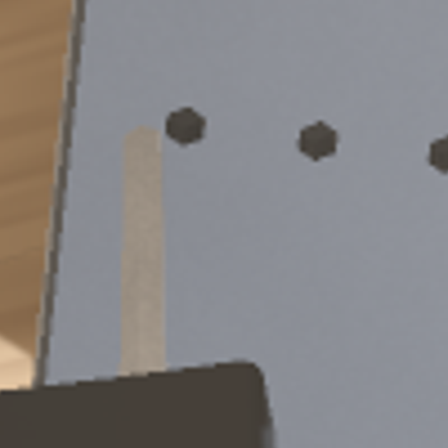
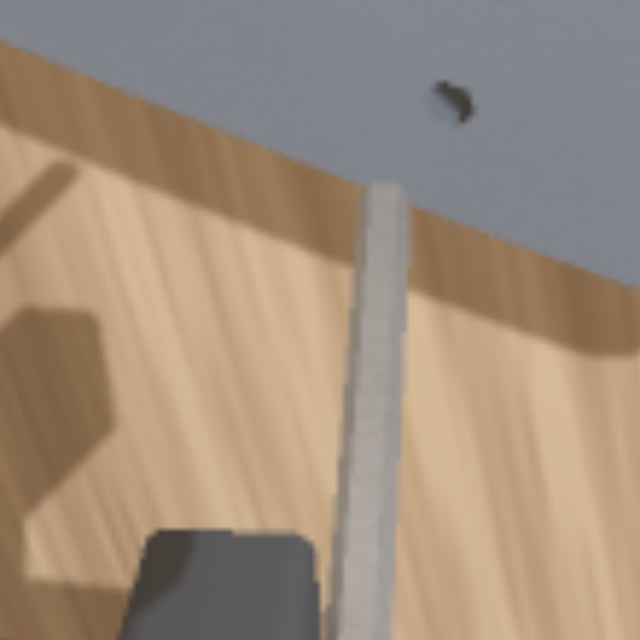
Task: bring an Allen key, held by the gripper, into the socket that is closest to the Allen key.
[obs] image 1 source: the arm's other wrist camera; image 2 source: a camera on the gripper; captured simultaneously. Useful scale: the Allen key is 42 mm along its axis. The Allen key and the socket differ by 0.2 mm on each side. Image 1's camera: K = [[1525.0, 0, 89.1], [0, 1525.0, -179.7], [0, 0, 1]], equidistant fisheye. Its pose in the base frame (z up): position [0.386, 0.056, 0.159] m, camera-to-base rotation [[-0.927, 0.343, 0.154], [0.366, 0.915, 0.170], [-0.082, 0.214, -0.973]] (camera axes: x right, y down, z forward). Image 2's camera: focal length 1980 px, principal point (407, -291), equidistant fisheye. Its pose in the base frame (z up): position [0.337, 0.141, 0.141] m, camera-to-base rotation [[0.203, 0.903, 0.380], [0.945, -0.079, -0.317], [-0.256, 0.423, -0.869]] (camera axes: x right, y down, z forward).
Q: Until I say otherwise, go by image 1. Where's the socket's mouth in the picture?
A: (185, 126)
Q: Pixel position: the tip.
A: (143, 139)
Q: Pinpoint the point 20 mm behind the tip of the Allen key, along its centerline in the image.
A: (143, 317)
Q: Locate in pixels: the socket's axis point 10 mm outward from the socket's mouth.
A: (182, 179)
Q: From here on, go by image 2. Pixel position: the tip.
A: (385, 198)
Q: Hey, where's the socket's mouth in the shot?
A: (448, 104)
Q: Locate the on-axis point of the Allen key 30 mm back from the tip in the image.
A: (362, 572)
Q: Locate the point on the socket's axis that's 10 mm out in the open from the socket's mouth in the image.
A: (407, 203)
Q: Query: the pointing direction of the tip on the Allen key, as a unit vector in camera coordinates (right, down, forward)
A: [0.03, -0.43, 0.90]
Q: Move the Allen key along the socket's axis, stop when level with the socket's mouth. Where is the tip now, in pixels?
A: (413, 133)
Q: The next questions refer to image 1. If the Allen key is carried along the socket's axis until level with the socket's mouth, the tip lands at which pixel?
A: (148, 105)
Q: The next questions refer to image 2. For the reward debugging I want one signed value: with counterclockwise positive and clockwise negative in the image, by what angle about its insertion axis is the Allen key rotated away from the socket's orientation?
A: 17°
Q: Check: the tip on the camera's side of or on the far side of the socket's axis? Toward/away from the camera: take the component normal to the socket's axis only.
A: Far side
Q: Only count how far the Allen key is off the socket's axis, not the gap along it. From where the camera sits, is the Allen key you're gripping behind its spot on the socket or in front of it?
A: Behind
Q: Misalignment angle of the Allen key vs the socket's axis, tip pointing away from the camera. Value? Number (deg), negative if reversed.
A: 5
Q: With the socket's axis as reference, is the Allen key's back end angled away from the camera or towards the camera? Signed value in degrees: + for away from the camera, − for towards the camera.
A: -5
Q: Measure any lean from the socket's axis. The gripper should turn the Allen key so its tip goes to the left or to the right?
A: So the tip goes to the right.
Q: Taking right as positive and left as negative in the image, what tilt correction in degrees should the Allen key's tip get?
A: 12°
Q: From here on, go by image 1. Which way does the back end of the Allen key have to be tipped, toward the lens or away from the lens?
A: Toward the lens
